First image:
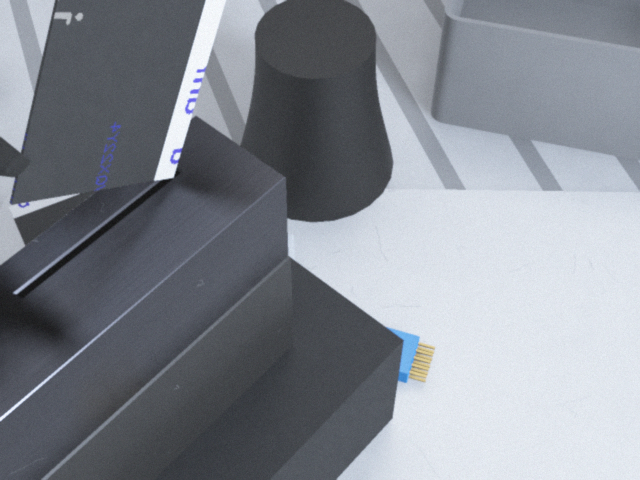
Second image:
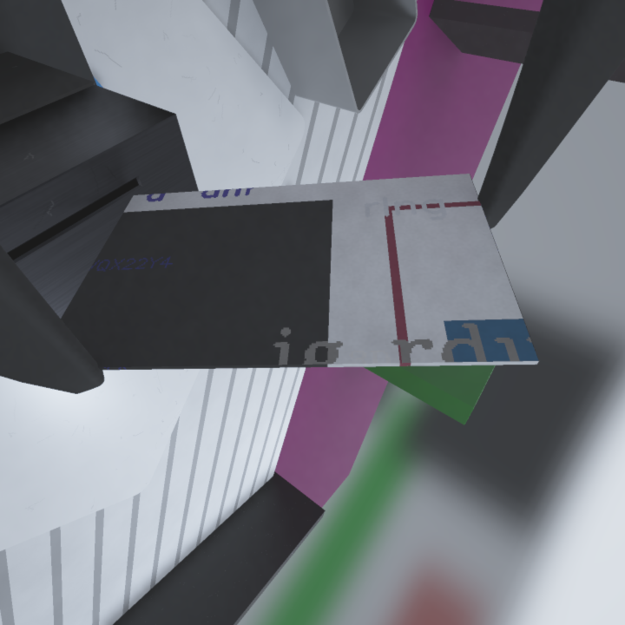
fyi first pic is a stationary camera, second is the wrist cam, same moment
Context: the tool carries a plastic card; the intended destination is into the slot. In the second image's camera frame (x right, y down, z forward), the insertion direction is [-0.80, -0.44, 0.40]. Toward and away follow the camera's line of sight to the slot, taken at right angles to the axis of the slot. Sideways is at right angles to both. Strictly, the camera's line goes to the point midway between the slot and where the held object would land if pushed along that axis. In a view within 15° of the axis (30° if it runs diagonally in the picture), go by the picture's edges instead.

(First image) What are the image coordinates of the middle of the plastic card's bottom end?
[98, 189]

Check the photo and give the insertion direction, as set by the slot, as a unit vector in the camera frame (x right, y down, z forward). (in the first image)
[-0.01, 0.59, 0.81]

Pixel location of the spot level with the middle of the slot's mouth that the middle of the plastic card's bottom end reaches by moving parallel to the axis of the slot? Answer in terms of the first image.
[109, 229]

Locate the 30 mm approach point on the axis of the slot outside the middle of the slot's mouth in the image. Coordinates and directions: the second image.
[123, 291]

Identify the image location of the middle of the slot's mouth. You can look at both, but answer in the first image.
[102, 229]

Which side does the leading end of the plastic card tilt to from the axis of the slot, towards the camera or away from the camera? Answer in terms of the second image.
Towards

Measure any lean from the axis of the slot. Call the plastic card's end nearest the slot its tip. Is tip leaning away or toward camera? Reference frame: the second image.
toward

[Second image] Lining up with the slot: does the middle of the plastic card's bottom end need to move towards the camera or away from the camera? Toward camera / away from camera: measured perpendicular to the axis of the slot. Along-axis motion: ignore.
Towards

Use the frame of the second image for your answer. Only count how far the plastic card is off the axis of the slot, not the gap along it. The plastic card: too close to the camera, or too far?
Too far

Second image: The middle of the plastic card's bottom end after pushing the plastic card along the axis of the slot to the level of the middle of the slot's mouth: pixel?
[52, 239]

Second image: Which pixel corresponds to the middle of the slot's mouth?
[44, 238]

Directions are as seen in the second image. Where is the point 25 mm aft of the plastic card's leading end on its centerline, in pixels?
[200, 261]

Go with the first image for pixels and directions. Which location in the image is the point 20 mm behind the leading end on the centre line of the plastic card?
[117, 117]

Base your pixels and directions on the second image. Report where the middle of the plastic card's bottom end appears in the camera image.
[92, 266]

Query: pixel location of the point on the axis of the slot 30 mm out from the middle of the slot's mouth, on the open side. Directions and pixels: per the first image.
[80, 154]

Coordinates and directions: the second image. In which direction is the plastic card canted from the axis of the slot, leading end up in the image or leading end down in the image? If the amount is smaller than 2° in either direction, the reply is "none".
Down

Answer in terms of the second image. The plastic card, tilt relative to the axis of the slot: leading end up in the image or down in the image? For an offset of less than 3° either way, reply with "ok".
Down

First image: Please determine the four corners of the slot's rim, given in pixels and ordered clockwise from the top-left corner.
[16, 292], [174, 168], [179, 171], [22, 296]

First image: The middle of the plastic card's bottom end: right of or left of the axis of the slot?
Right
